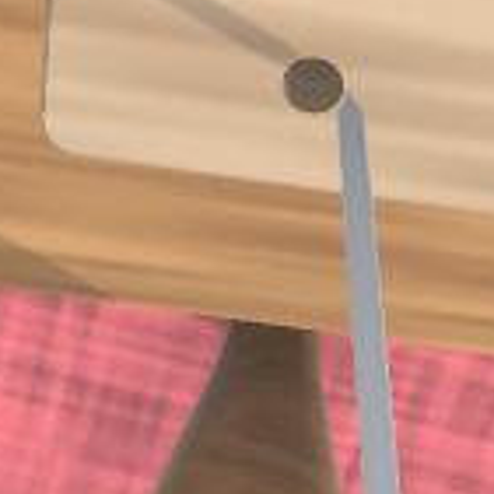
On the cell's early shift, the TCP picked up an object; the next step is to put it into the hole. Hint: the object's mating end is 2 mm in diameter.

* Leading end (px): x=348, y=94
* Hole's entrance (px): x=312, y=85
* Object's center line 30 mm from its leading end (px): x=372, y=381
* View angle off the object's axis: 34°
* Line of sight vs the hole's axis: 26°
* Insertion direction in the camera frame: [0.00, -0.43, 0.90]
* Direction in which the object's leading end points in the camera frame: [-0.08, -0.56, 0.83]

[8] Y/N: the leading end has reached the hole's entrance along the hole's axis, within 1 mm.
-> Yes
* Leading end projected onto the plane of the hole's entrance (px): x=349, y=93
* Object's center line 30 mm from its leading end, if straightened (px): x=326, y=323

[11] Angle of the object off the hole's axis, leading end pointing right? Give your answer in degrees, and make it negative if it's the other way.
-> -6

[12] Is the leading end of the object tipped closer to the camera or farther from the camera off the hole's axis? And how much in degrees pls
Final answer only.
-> Closer, 7°

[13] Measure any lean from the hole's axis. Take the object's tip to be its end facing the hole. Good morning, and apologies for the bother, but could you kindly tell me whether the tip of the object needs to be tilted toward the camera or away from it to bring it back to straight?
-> Away

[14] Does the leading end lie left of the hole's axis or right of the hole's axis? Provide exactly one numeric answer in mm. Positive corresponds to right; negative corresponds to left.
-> 2.7

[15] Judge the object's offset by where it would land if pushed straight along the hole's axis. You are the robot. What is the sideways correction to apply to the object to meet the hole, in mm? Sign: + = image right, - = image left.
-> -2.7 mm
